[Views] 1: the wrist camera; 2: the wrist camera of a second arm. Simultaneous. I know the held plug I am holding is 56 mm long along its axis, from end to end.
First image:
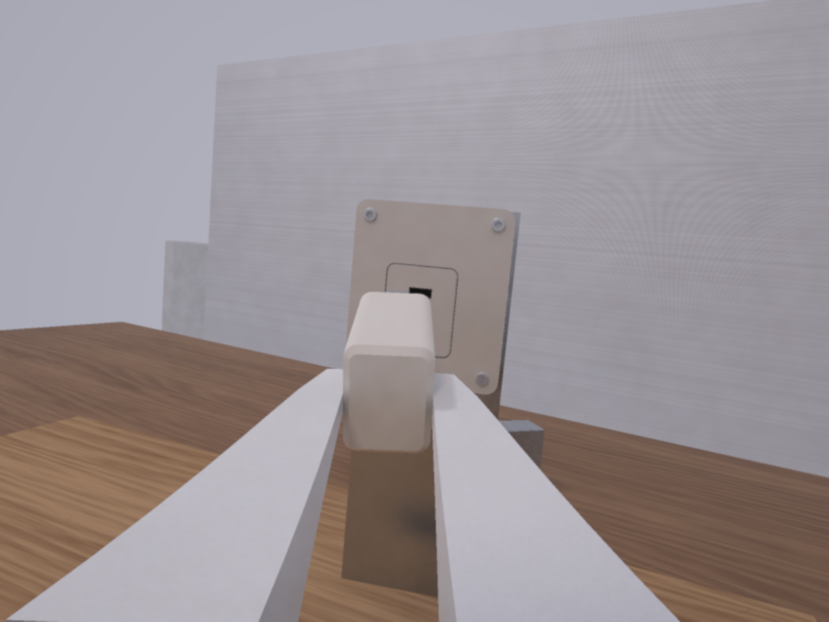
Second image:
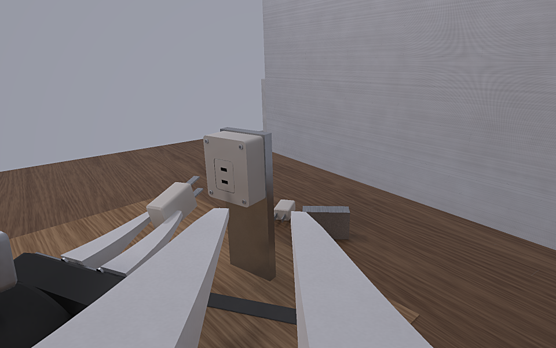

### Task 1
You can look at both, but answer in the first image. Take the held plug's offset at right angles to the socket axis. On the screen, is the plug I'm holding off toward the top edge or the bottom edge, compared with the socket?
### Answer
top
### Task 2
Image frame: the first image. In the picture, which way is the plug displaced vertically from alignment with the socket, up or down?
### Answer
Up
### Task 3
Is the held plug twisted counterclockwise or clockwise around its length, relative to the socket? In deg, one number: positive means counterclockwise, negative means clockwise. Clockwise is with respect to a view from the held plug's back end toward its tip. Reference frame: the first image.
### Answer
1
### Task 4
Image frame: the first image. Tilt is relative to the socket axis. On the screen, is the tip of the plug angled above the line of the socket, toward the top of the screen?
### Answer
Yes
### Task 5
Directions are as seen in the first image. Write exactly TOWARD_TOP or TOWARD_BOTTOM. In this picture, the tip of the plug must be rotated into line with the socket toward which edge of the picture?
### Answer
TOWARD_BOTTOM
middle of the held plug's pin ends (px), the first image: [396, 312]
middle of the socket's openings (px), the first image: [418, 310]
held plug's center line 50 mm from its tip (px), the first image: [388, 390]
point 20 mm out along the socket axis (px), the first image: [407, 316]
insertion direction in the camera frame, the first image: [0.18, -0.09, 0.98]
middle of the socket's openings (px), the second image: [224, 175]
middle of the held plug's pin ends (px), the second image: [199, 182]
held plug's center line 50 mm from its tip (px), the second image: [162, 215]
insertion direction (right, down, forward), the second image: [0.60, -0.26, 0.76]
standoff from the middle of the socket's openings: 30.4 mm
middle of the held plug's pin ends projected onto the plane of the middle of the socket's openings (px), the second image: [223, 173]
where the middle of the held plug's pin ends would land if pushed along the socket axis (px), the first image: [415, 304]
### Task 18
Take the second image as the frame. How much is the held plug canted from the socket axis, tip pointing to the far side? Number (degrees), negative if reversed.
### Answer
5
